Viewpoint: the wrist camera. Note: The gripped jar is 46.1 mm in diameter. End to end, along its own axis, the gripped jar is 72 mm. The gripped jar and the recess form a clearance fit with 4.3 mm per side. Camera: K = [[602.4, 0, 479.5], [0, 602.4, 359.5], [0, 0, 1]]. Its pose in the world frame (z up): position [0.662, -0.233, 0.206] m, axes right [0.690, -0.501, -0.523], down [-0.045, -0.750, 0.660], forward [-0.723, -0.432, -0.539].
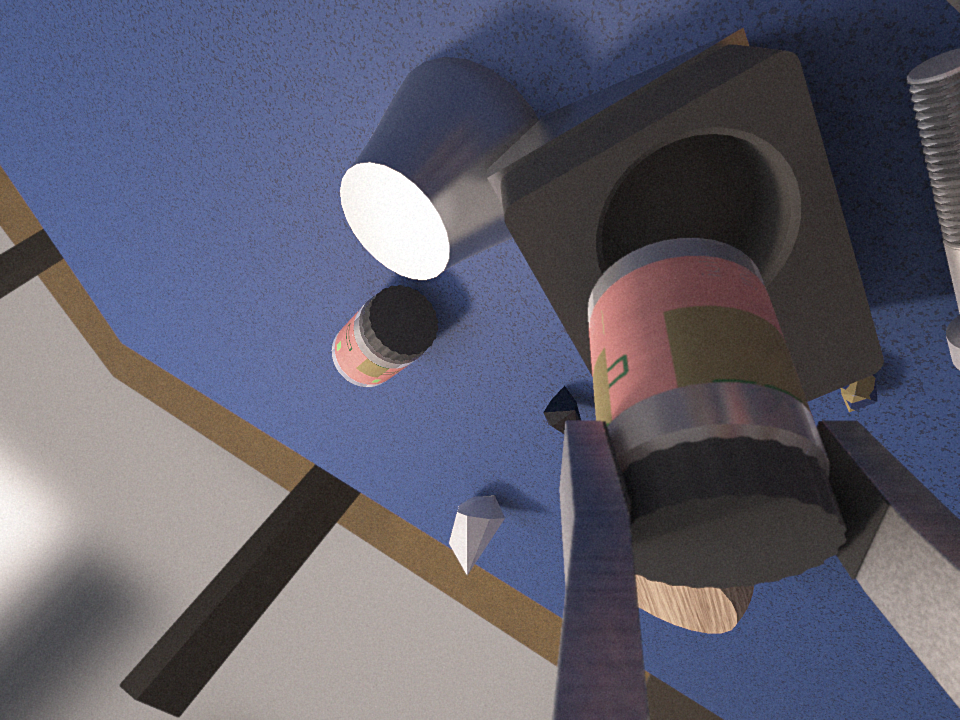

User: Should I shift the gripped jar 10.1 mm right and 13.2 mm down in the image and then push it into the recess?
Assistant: No. That move goes the wrong way. Swing the gripped jar's back end 4° right and 19° up in the image, pivoting on its leading end. Shift the gripped jar 10.1 mm right and 13.2 mm up in the image. Then guide it straight in.

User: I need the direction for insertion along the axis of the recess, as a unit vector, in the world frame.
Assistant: [-0.60, 0.00, -0.80]

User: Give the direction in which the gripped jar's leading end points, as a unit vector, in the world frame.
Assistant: [-0.39, 0.25, -0.88]
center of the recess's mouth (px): (697, 234)
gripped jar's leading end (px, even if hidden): (671, 300)
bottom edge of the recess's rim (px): (681, 318)
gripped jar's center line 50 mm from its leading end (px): (704, 455)
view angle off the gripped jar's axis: 45°
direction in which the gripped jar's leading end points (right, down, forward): [0.06, -0.76, 0.65]
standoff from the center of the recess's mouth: 17.6 mm
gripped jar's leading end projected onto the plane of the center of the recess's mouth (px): (655, 276)
